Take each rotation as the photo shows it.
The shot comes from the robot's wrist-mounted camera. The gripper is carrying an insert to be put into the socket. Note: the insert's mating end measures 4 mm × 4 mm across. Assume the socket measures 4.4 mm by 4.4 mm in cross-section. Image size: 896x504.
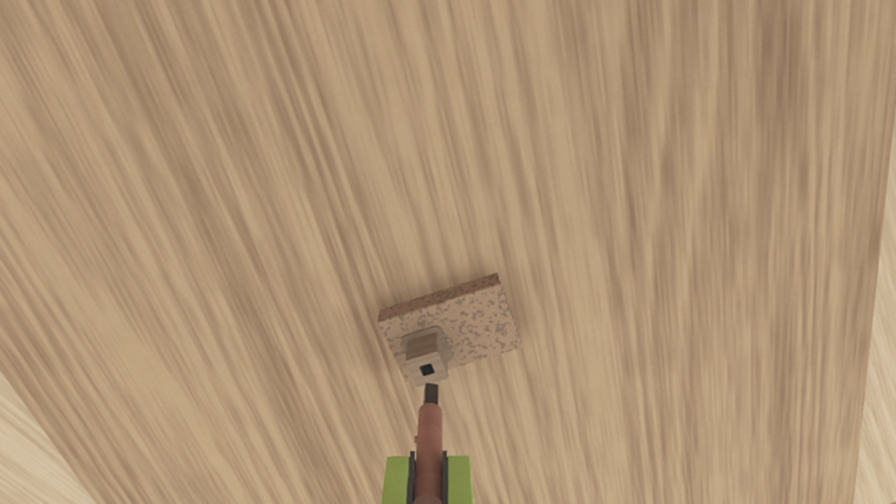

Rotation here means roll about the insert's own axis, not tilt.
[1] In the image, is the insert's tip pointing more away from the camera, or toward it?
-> Away
